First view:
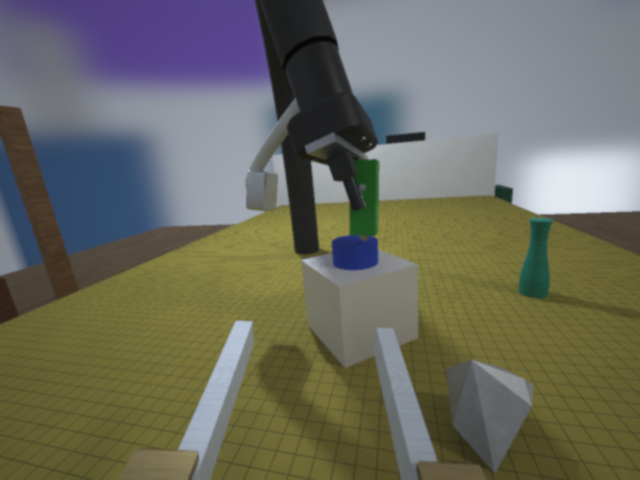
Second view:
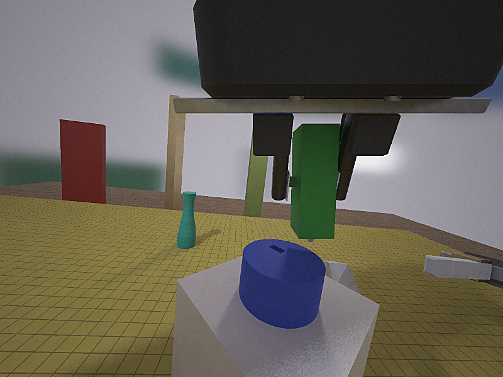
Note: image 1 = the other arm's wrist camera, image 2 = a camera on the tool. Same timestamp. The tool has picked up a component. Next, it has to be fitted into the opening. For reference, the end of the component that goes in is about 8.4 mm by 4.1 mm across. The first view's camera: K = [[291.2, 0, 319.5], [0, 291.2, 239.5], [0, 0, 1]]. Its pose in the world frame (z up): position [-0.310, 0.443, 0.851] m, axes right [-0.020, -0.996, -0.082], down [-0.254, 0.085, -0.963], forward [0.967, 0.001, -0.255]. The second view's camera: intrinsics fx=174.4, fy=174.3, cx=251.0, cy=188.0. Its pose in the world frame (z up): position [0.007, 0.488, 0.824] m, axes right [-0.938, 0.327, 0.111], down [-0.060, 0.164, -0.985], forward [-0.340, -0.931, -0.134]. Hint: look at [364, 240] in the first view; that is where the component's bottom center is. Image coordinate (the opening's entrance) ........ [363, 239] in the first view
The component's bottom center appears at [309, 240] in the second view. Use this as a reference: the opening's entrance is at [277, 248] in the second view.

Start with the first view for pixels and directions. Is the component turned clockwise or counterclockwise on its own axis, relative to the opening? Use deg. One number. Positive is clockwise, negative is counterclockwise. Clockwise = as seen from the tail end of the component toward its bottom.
44
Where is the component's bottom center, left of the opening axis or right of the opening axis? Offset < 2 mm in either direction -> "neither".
neither
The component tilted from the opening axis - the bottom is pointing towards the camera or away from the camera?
towards
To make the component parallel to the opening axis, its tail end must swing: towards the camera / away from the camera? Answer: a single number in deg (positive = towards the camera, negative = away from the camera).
6
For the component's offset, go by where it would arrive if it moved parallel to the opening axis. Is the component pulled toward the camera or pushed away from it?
pulled
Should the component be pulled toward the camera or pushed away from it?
pushed
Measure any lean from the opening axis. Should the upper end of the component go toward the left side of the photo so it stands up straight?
Yes
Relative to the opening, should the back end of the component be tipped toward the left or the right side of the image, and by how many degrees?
Toward the left side, 3 degrees
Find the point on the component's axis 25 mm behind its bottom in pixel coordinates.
[364, 211]
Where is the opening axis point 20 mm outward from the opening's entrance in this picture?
[362, 219]
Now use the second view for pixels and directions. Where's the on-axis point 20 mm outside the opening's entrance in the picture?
[281, 216]
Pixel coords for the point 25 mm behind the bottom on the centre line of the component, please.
[311, 201]
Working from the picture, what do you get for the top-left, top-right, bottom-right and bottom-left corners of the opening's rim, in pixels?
[269, 246], [273, 244], [285, 250], [280, 252]
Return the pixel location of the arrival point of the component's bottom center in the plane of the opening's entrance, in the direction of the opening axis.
[308, 248]
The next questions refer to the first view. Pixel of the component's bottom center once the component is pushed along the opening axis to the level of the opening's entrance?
[364, 246]
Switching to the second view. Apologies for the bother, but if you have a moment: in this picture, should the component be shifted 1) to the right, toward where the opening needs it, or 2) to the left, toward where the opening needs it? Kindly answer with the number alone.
2
